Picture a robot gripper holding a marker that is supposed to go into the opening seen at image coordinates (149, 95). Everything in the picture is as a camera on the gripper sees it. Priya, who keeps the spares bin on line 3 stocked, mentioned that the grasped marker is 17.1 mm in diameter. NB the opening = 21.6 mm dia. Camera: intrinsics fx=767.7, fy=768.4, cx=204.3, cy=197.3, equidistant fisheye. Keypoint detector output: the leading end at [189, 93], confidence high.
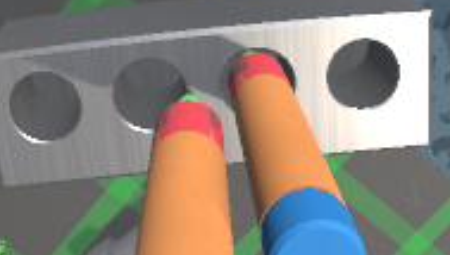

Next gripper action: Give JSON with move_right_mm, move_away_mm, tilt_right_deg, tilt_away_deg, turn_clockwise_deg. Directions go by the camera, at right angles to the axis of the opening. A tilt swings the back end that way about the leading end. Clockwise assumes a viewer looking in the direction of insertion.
{"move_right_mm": -11.6, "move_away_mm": 1.4, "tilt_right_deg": 2, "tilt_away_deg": 1, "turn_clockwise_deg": 0}
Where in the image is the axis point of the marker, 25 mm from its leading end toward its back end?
[188, 121]
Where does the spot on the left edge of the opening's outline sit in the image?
[113, 95]
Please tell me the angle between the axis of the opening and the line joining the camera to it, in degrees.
18
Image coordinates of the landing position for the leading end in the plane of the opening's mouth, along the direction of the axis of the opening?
[189, 92]
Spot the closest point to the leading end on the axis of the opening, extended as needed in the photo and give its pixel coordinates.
[149, 97]
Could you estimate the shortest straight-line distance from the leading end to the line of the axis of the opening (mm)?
11.7
